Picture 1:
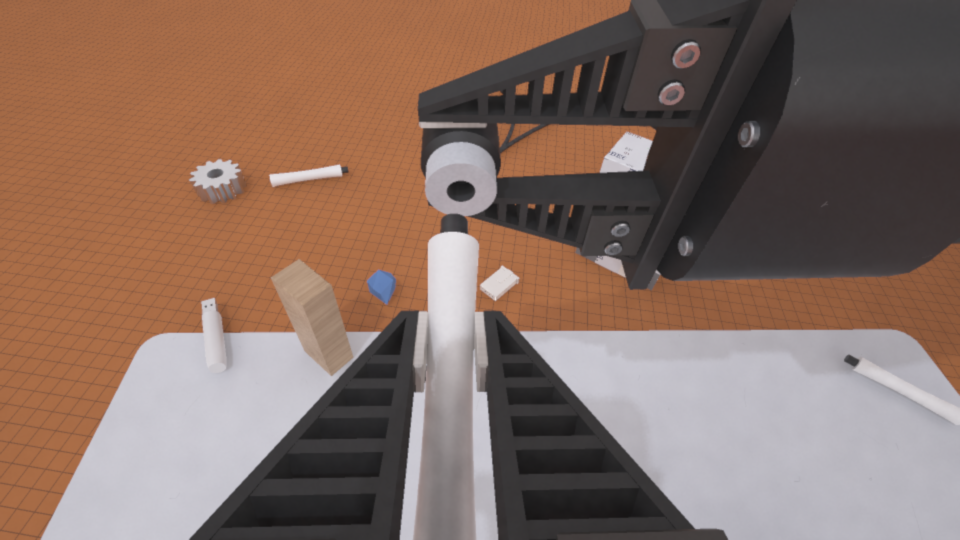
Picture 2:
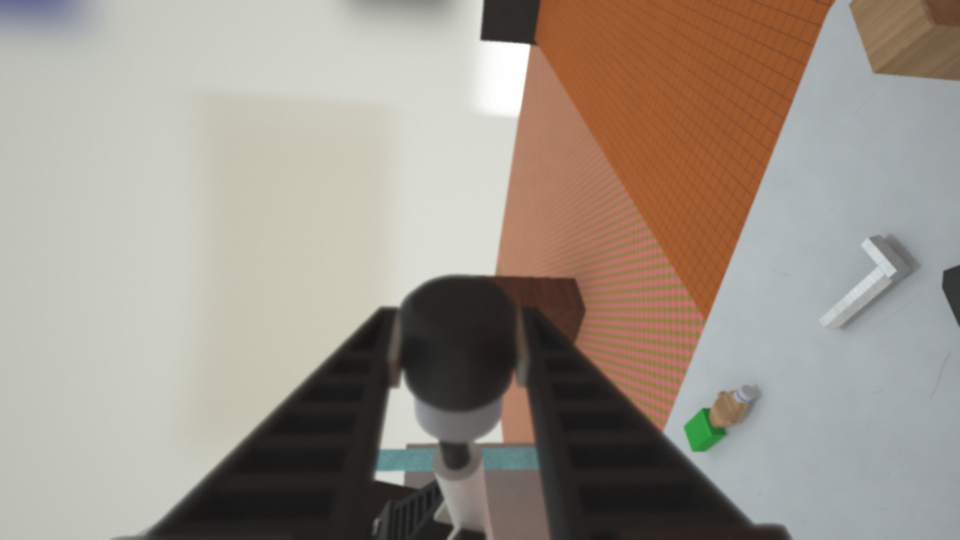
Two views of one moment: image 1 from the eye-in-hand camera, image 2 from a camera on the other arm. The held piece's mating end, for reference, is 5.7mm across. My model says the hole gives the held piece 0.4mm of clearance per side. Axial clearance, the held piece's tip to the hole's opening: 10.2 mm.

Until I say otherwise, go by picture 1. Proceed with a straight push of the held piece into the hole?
Not yet. Tilt the held piece's rear end 9 deg towards the camera, pivoting on its tip. Shift the held piece 1 mm right and 1 mm away from the camera. Then push it straight in.
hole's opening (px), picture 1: x=461, y=191
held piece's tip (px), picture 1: x=454, y=220
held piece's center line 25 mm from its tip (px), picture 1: x=450, y=333
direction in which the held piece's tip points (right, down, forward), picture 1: [0.00, -0.87, 0.49]
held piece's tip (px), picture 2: x=452, y=438
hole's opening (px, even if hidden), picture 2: x=458, y=406
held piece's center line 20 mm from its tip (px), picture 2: x=466, y=497
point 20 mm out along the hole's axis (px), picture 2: x=458, y=476
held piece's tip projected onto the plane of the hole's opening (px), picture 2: x=452, y=401
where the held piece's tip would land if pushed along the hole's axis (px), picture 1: x=454, y=187
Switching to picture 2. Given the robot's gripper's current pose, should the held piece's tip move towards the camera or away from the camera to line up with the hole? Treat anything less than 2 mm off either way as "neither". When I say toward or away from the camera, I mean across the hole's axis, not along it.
neither
